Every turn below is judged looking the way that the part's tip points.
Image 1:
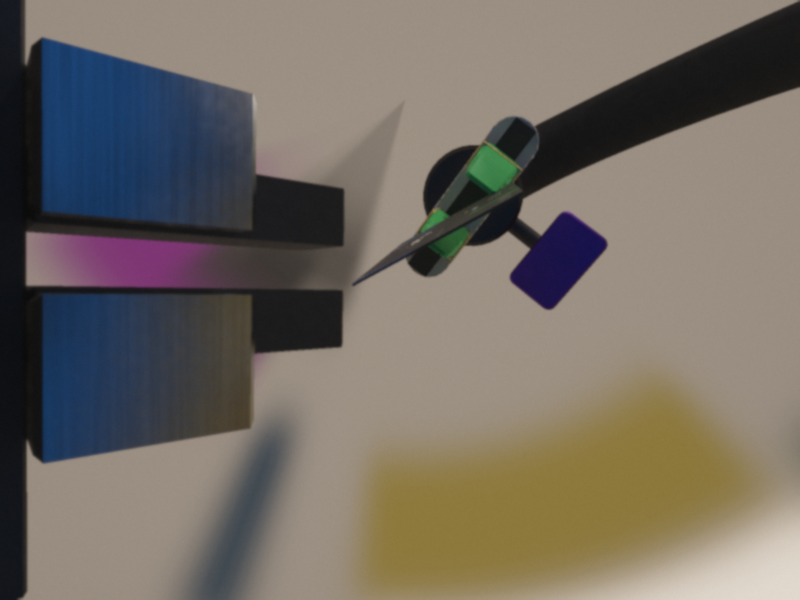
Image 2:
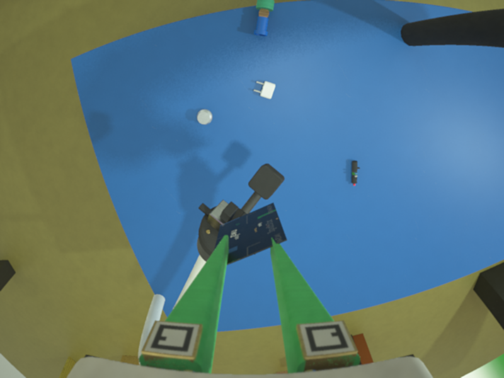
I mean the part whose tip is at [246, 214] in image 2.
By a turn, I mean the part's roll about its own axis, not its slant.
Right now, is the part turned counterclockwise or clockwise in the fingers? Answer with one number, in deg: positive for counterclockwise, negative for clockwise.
24
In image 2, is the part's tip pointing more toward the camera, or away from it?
Away
